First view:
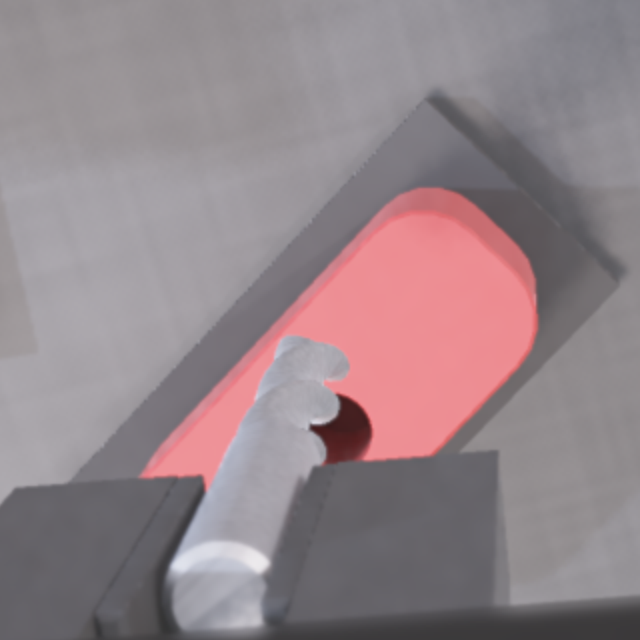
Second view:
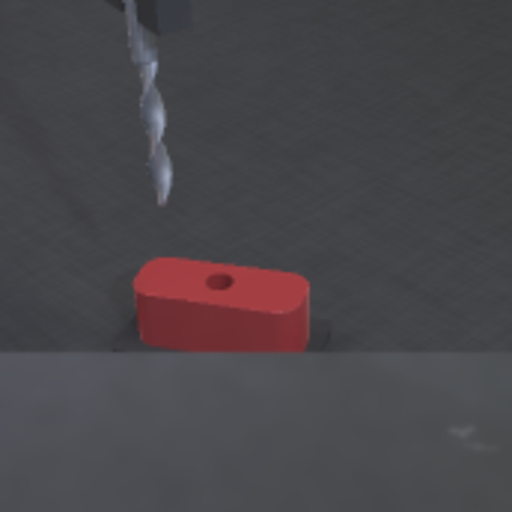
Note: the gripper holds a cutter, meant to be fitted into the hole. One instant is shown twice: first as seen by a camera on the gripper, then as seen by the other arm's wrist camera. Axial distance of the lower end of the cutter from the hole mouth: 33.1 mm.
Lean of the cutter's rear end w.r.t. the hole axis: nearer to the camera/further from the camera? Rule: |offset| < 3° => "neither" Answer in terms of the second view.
neither
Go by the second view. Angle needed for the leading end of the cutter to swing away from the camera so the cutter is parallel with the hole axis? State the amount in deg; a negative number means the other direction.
1
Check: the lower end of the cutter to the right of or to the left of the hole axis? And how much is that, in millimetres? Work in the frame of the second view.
left, 14.5 mm
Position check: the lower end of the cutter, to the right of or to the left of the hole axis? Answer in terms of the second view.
left
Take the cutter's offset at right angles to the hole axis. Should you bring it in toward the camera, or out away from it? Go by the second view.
Out away from it
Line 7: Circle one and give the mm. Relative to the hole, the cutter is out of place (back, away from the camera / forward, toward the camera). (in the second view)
Forward, toward the camera, 4.0 mm
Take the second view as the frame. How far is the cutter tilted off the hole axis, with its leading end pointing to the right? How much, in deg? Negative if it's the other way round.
1
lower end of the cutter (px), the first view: (313, 358)
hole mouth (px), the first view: (331, 432)
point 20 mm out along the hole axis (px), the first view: (314, 479)
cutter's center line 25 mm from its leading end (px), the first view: (292, 414)
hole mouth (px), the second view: (219, 281)
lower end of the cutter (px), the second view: (163, 199)
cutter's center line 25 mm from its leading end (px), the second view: (153, 119)
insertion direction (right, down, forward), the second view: [0.12, 0.76, 0.64]
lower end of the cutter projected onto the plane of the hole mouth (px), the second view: (172, 293)
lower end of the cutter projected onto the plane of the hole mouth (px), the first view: (342, 296)
